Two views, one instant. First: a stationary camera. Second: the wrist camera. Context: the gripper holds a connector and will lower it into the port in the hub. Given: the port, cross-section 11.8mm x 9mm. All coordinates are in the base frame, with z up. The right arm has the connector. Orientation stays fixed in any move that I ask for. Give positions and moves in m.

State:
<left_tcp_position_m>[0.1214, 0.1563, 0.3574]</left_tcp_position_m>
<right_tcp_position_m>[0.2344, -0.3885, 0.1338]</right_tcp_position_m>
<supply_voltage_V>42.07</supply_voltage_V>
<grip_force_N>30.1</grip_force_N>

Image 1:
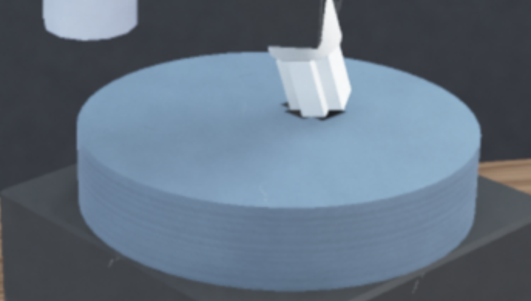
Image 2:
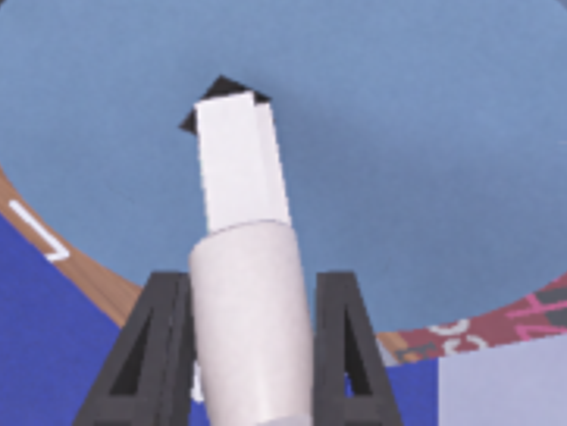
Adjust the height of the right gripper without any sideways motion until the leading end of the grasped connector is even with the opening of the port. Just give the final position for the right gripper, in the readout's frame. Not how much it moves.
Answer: [0.2344, -0.3885, 0.1316]

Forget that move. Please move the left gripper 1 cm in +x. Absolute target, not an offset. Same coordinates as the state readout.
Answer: [0.1314, 0.1563, 0.3574]
